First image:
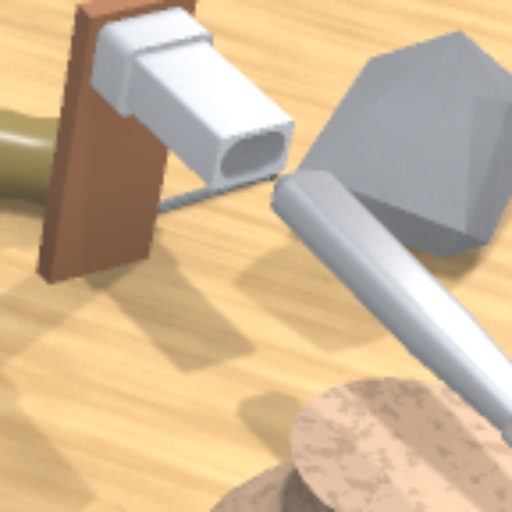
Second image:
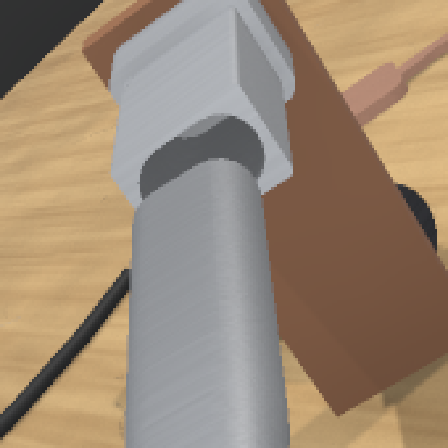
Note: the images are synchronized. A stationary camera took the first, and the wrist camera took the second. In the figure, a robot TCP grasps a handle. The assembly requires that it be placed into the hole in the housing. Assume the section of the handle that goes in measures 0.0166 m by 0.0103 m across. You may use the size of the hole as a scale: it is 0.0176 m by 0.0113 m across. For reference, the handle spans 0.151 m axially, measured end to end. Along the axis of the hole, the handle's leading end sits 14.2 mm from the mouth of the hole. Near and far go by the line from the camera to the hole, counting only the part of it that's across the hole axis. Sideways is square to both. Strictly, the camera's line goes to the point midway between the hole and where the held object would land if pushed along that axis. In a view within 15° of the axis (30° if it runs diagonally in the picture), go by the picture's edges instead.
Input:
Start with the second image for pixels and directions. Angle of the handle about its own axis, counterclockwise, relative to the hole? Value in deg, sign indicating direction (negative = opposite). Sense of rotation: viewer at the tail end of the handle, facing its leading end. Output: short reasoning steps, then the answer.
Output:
Across its leading end, its midline runs from [162, 221] to [230, 179]
Matched to the hole, that would run from [163, 222] to [229, 178]
So it's rolled about 2° clockwise
Answer: -2

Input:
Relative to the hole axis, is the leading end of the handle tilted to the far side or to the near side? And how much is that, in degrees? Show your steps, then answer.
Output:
If it were straight, the handle would be seen about 21° from end-on
It's seen about 23° from end-on
Its tail end leans 23 - 21 = 2° to the far side, so its leading end points to the near side
Answer: 2° to the near side

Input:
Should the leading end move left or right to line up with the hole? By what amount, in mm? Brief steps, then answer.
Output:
Leading end at [196, 200], hole at [201, 171]
Gap along the axis ≈ 14.2 mm
Pushed straight in, it lands at [196, 159]
Its miss has a component of 4.8 px left
Scale that way ≈ 7.6 px/mm
Offset = 4.8 / 7.6 = 0.6 mm
Answer: 0.6 mm right

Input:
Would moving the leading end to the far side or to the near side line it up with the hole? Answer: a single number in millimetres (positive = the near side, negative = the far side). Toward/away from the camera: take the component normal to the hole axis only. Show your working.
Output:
The second image: leading end at [196, 200], hole at [201, 171]
The first image: leading end at [291, 182], hole at [253, 155]
Let g be the gap along the axis, d the offset away from the second image's camera, and s the offset to the right in the second image
s ≈ -0.6 mm
In the second image it looks 3.4 mm out along the axis: 0.34 g + 0.94 d = 3.4
In the first image it looks 10.4 mm out along the axis: 0.77 g + 0.1 d + 0.62 s = 10.4
Solving: g = 14.2 mm, d = -1.5 mm
Answer: -1.5

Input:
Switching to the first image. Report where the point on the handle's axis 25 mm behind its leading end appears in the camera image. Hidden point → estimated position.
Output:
[357, 248]

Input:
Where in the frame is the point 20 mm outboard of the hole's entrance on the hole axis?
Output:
[304, 203]

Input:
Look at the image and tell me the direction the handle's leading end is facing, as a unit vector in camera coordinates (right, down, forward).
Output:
[-0.46, -0.64, 0.61]

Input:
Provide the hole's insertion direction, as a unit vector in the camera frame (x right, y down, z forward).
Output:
[-0.46, -0.61, 0.64]

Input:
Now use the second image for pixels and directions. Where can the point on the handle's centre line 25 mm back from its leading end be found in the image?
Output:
[200, 294]

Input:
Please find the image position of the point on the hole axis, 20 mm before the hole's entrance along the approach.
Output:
[200, 231]

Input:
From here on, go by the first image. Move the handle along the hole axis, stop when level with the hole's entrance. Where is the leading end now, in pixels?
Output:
[255, 149]

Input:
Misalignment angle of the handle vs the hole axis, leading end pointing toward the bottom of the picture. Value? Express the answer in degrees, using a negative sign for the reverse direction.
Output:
-2

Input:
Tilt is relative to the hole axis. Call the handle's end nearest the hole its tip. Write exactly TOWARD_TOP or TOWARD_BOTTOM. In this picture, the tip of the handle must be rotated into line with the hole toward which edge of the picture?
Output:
TOWARD_BOTTOM
